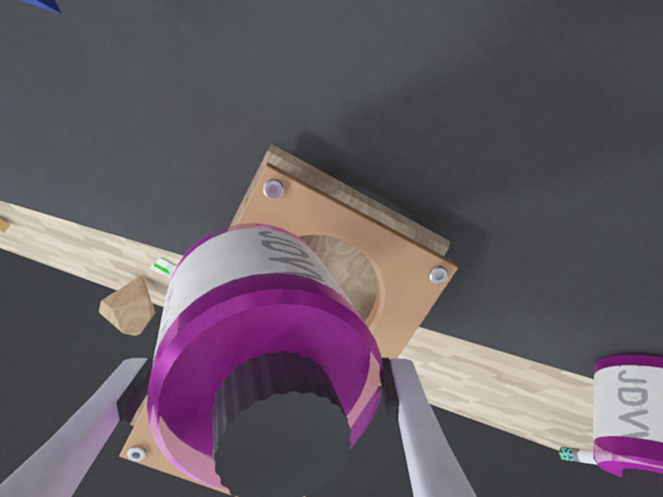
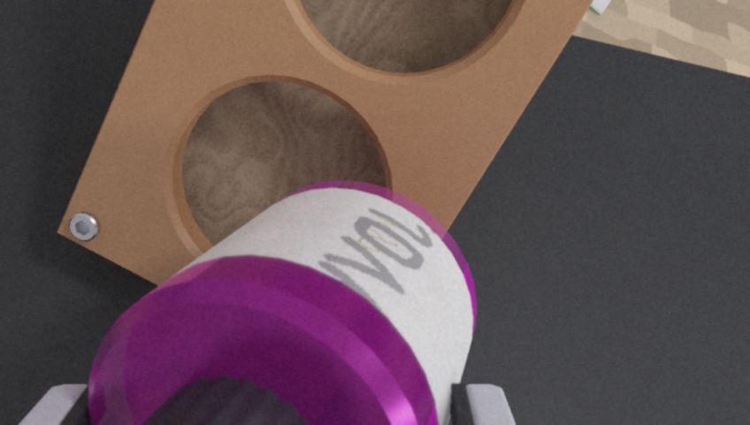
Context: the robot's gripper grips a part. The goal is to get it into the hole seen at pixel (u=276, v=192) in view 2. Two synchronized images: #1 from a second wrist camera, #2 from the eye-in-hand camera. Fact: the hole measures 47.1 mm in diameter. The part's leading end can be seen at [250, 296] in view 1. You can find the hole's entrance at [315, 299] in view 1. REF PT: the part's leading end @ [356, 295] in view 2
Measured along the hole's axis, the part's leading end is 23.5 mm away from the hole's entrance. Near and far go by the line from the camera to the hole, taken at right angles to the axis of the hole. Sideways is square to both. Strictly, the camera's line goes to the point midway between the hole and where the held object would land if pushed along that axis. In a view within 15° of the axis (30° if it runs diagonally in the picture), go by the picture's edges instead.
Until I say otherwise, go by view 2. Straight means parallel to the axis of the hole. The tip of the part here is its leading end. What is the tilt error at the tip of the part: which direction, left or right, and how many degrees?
Right, 10°
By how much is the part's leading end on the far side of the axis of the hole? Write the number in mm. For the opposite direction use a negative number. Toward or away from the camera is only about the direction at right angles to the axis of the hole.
+3.5
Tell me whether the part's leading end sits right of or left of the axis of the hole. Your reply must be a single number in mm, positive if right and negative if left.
+22.9
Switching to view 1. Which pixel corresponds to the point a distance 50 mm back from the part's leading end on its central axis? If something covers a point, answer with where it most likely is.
[275, 407]
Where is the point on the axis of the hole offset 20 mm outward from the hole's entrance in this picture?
[317, 327]
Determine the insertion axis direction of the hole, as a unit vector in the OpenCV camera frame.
[-0.07, -0.32, 0.95]
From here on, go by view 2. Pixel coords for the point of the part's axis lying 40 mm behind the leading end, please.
[269, 417]
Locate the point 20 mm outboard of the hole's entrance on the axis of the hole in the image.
[254, 222]
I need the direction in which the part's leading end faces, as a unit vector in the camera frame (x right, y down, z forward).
[0.26, -0.29, 0.92]
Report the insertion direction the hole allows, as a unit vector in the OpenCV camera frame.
[0.07, -0.31, 0.95]
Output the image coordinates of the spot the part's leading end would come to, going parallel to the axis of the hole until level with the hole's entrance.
[367, 249]
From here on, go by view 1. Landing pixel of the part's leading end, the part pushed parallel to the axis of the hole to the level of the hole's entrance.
[257, 267]
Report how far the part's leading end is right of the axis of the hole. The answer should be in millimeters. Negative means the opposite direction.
-20.5
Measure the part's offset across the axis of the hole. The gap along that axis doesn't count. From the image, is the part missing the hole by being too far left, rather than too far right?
Yes
